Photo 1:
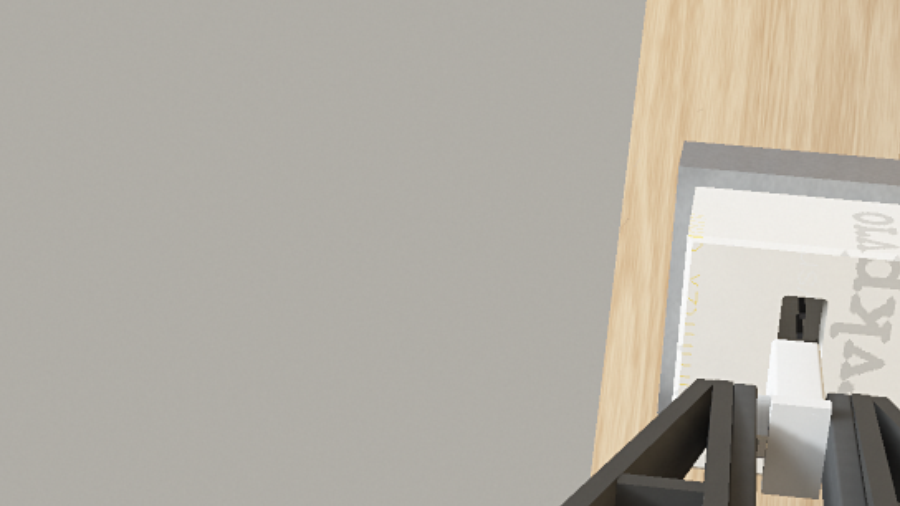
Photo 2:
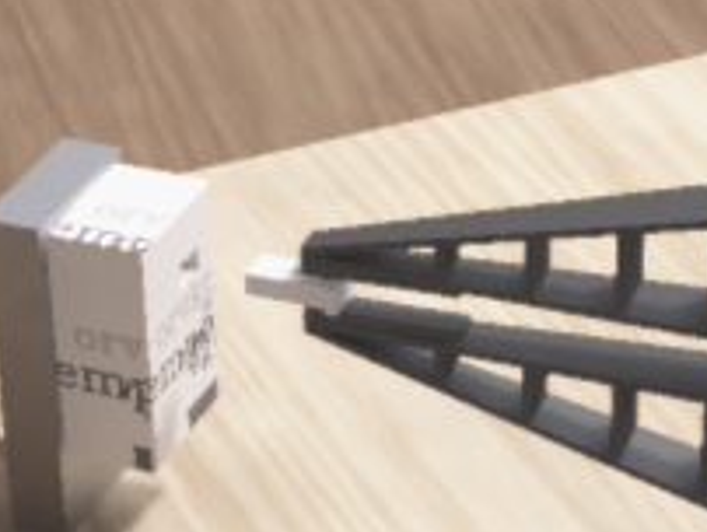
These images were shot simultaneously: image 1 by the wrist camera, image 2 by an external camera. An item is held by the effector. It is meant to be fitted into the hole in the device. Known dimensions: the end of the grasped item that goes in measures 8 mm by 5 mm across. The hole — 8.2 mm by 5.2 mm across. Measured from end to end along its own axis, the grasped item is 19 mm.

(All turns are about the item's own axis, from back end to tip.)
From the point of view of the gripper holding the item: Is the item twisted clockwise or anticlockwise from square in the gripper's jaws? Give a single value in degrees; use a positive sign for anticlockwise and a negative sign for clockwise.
0
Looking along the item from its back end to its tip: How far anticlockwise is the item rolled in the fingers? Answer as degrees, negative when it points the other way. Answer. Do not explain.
0
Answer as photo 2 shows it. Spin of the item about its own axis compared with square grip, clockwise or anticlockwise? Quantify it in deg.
0°
